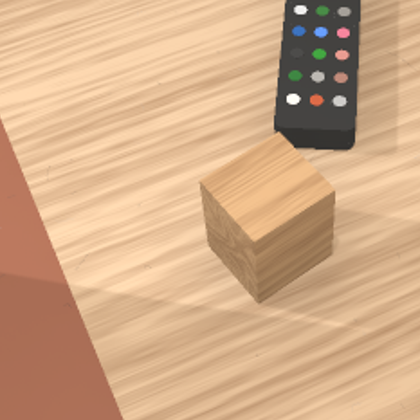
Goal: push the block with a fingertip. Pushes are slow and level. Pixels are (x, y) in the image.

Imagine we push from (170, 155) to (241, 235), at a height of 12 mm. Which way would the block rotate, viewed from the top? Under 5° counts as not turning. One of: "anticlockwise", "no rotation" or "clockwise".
anticlockwise
